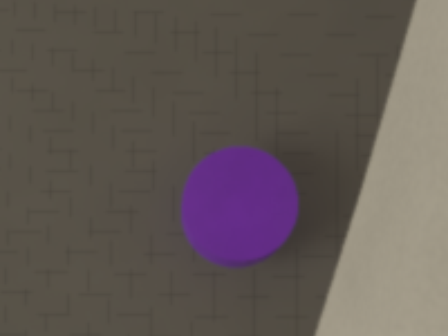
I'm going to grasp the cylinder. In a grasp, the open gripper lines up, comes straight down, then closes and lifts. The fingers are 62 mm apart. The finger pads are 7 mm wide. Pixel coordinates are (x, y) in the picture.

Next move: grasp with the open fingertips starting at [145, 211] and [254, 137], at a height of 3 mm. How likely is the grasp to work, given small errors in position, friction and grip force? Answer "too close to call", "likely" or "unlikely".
too close to call
